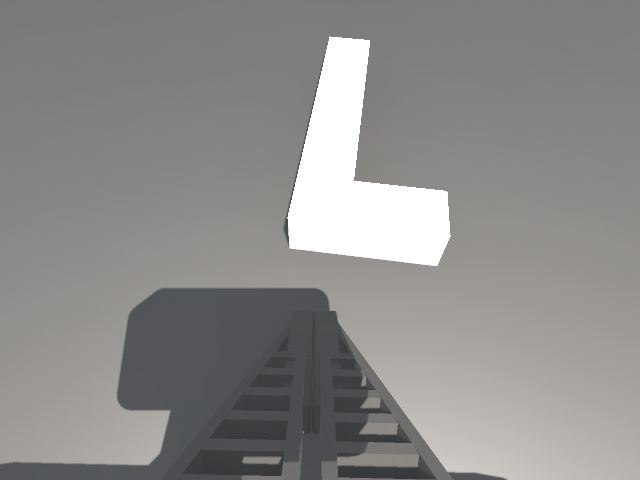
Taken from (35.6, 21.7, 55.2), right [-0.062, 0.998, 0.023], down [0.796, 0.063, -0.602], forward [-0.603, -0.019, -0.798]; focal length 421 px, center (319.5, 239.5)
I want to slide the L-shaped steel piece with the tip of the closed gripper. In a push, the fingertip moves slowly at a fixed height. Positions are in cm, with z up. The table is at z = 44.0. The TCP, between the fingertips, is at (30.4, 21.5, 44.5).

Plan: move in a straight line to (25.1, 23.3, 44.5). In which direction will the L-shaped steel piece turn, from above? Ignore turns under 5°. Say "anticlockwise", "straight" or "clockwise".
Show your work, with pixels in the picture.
The push goes from (314, 321) to (377, 189).
In the picture, it goes mostly up.
The center of mass is at (347, 145). Projected to the push's height, it's at (346, 151).
The push's line passes right of the center of mass.
Pushing up, right of the center of mass, turns it counterclockwise.
Answer: anticlockwise
